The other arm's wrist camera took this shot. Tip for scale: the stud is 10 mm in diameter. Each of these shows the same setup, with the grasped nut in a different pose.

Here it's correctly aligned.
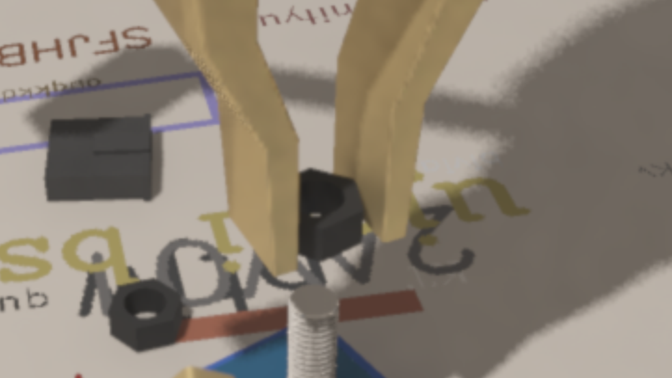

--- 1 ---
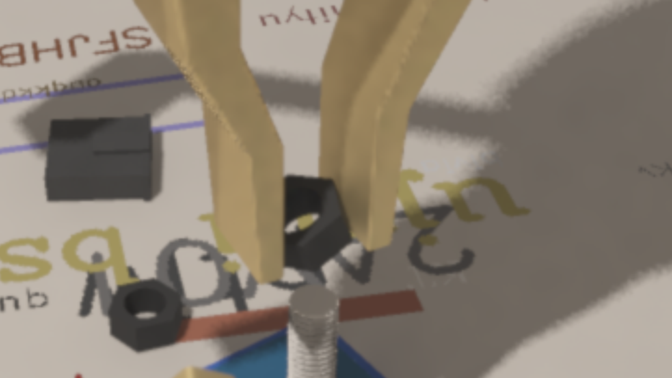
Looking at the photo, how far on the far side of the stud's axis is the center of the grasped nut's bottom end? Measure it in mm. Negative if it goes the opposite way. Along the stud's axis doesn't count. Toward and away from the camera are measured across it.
-2.0
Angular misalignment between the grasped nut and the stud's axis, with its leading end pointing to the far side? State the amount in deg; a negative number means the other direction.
11
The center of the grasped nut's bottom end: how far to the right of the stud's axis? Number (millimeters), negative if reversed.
-1.3
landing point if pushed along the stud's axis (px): (306, 306)

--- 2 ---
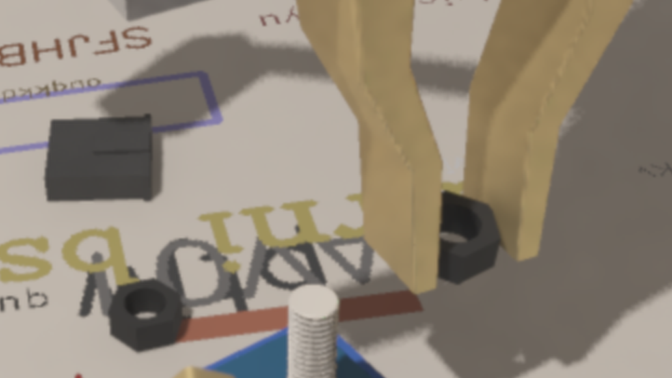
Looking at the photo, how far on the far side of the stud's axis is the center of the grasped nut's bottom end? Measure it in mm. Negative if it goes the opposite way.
16.2
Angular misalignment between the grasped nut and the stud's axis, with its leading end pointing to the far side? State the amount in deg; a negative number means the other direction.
6
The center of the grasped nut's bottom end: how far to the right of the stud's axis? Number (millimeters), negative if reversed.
25.3
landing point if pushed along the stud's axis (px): (447, 256)

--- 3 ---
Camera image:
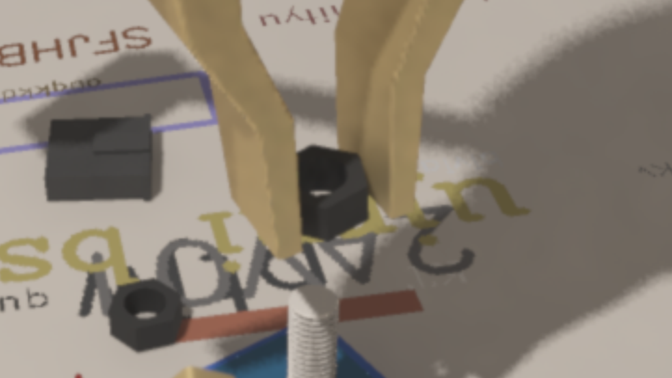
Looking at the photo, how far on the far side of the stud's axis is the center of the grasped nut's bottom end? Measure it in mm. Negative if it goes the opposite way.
-3.6
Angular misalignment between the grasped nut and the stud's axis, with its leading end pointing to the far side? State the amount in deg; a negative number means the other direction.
2
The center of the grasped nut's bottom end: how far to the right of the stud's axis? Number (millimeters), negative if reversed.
1.0
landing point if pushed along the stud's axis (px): (318, 312)

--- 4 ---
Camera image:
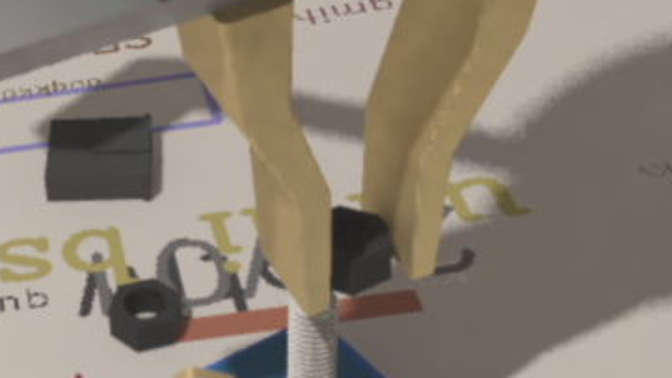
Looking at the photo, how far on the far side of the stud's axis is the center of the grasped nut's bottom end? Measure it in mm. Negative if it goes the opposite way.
2.3
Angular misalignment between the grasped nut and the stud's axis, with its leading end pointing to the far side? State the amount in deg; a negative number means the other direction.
-2
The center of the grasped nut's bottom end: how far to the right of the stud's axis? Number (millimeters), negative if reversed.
5.8
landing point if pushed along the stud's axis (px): (344, 293)

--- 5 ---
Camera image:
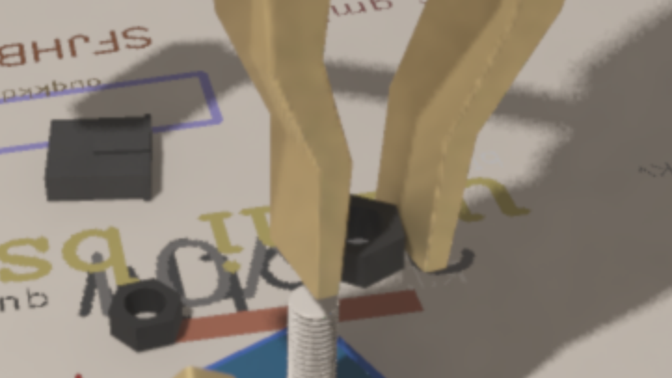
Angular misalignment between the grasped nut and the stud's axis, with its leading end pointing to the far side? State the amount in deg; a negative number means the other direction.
1
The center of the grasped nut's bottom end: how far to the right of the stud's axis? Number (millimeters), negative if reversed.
8.2
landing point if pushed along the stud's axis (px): (356, 299)
